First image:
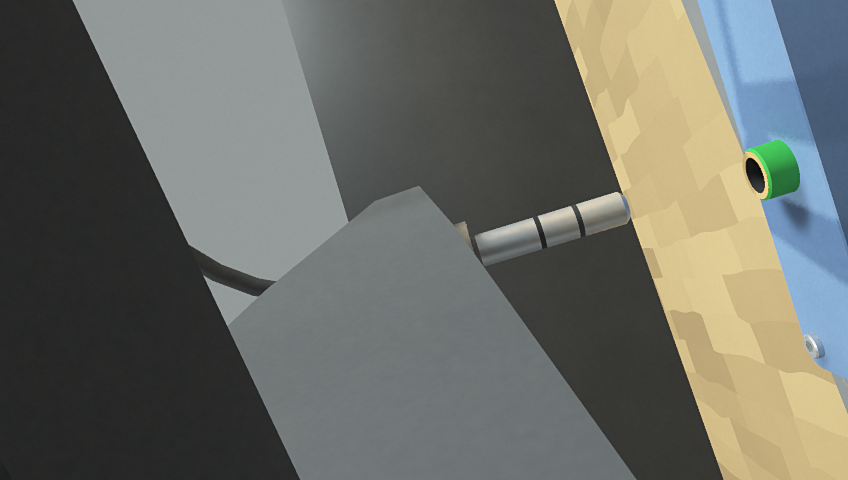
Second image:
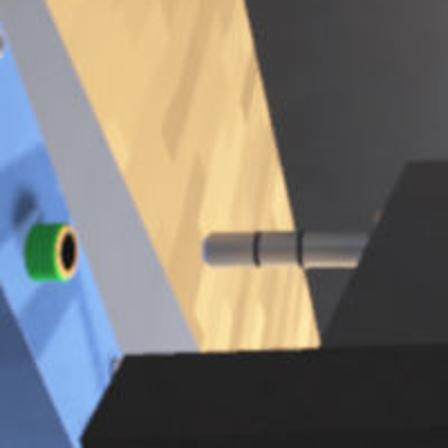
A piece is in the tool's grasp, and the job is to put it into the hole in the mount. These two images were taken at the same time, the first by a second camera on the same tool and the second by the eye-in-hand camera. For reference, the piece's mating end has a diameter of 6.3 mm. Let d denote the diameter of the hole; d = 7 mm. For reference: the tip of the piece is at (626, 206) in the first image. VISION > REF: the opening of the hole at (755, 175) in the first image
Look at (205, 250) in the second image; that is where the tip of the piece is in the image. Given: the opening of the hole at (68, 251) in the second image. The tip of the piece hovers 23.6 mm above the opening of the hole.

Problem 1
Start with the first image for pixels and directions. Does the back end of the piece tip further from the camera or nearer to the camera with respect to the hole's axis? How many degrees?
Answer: 0°

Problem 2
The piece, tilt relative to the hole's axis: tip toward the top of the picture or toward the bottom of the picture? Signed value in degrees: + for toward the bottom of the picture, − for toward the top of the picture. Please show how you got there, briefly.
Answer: Tip at (626, 206)
20 mm back along its center line: (524, 237)
If it were straight, that would be at (525, 239)
The difference has a component of 1.8 px toward the top of the picture
At about 5.2 px/mm, that's 1.8 / 5.2 = 0.3 mm
Its back end leans asin(0.3 / 20) = 1° that way, so its tip points toward the bottom of the picture
=> 1
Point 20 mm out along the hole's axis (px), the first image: (649, 209)
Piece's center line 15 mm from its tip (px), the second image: (290, 249)
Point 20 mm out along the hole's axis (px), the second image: (182, 248)
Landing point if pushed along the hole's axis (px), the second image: (72, 254)
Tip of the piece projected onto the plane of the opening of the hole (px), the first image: (749, 166)
